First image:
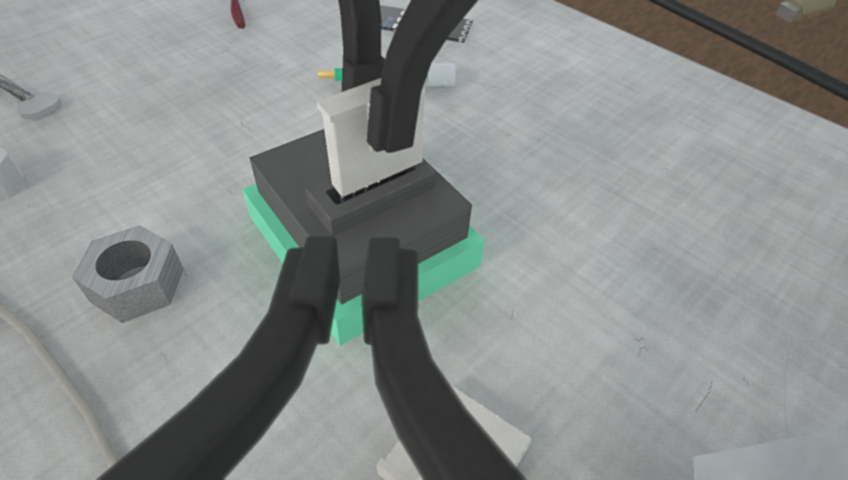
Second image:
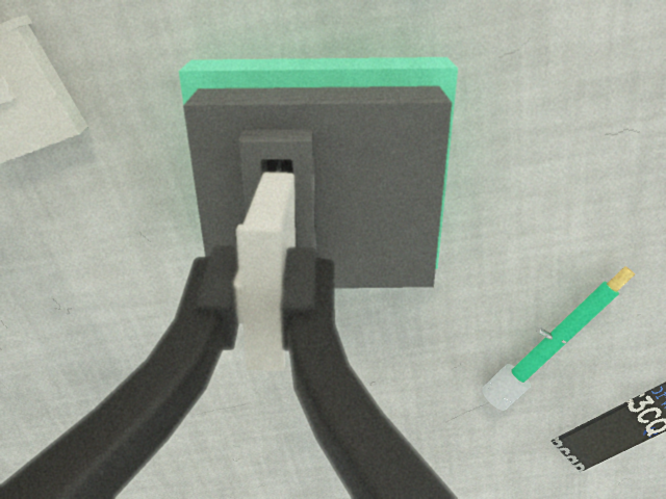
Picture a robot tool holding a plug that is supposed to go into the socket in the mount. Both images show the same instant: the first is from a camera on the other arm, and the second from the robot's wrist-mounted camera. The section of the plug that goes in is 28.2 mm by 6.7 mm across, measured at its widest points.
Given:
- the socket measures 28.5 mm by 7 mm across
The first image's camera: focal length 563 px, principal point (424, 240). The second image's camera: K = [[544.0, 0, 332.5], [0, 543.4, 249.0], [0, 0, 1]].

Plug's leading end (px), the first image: (378, 172)
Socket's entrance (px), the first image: (371, 180)
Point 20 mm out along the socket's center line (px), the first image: (369, 126)
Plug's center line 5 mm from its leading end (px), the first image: (377, 160)
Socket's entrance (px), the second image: (280, 218)
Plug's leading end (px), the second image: (280, 231)
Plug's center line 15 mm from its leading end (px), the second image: (272, 264)
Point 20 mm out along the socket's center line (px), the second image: (272, 264)
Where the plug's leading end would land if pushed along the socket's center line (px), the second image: (280, 227)
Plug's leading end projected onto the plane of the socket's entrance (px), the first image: (378, 177)
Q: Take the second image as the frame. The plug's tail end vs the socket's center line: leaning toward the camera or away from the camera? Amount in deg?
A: 1 deg toward
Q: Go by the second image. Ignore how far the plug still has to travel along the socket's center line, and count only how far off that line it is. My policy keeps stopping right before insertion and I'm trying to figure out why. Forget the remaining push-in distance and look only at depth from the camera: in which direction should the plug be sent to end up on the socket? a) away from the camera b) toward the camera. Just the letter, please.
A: b
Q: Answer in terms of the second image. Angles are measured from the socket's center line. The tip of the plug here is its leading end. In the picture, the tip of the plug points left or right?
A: right
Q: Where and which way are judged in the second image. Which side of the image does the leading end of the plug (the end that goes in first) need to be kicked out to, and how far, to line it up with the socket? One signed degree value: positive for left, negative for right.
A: 2°
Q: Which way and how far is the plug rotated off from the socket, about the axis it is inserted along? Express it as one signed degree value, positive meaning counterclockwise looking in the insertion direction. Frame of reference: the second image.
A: -2°
